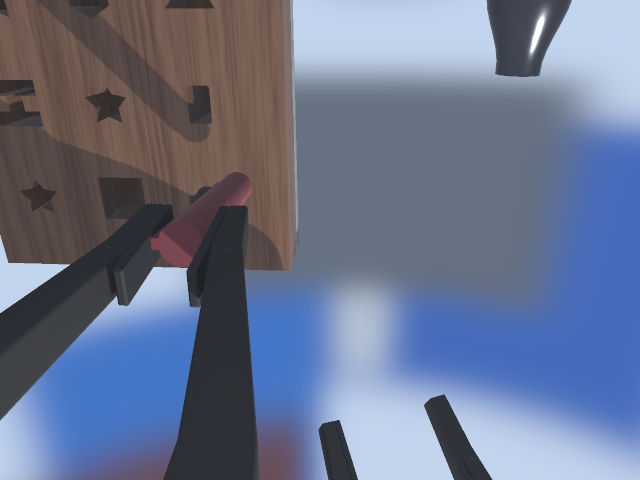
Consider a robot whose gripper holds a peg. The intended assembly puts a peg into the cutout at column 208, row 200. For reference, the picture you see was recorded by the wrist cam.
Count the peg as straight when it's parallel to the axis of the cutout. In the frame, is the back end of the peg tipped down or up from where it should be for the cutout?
up
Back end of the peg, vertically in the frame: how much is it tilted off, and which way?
7°, up
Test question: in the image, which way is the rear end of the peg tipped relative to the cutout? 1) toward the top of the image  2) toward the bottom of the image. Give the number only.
1
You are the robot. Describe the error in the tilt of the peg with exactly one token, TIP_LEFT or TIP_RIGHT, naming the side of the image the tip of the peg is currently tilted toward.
TIP_LEFT
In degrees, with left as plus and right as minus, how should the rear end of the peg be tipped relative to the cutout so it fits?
+2°
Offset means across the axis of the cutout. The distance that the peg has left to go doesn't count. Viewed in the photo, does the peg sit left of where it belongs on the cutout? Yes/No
No
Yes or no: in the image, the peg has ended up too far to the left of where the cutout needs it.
No
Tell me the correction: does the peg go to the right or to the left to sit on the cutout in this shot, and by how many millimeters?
To the left, 16.7 millimeters
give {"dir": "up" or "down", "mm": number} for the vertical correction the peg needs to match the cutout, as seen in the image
{"dir": "down", "mm": 12.2}
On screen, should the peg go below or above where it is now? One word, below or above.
below
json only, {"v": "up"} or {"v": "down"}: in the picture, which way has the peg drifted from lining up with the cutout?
{"v": "up"}
